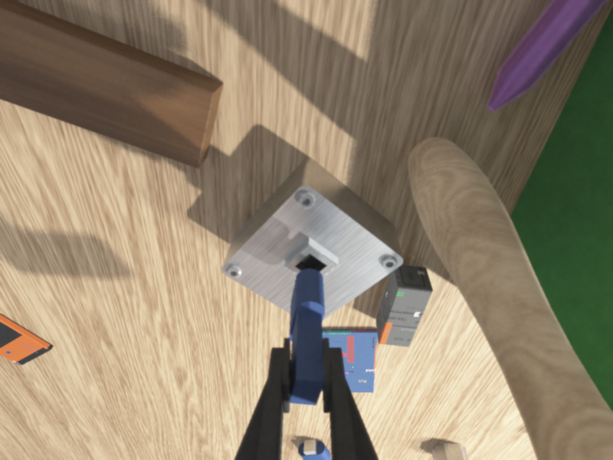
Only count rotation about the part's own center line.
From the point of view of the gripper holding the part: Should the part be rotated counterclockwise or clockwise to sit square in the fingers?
Counterclockwise
